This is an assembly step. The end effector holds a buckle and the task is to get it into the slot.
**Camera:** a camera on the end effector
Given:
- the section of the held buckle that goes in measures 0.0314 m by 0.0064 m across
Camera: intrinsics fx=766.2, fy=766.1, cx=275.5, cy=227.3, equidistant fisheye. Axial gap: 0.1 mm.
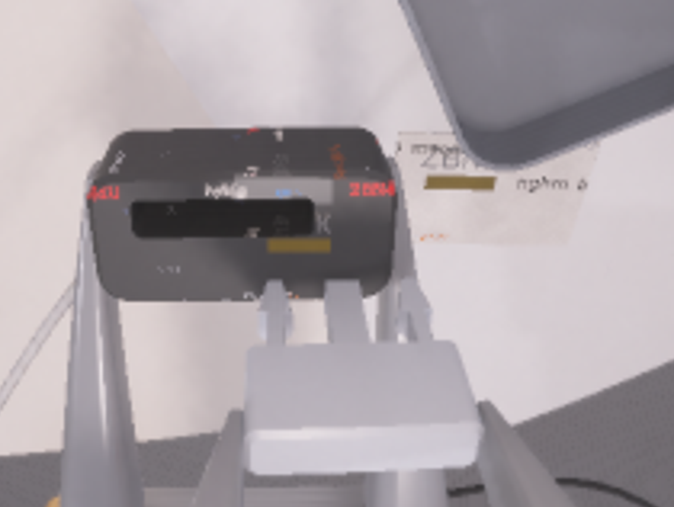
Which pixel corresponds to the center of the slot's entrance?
[222, 218]
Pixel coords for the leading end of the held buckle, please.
[341, 293]
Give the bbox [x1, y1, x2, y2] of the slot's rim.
[129, 197, 315, 238]
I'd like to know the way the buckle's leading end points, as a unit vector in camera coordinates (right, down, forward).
[-0.02, -0.49, 0.87]
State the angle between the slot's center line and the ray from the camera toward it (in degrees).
29
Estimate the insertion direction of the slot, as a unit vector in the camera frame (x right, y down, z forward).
[-0.02, -0.49, 0.87]
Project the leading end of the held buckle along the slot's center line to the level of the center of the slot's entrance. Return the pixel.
[341, 293]
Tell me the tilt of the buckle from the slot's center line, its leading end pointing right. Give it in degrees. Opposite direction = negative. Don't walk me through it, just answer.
0
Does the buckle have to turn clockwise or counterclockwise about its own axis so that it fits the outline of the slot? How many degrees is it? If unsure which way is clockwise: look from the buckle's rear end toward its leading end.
0°
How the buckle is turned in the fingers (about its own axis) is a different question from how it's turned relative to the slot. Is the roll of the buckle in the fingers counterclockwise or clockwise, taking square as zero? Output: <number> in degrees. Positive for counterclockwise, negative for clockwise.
0
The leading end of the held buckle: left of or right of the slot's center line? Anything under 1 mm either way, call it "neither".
right
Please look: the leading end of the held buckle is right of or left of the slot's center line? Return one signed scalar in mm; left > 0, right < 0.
-21.0
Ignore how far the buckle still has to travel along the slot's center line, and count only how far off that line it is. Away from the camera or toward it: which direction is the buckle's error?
Away from the camera.
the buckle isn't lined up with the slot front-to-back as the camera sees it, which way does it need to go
forward, toward the camera
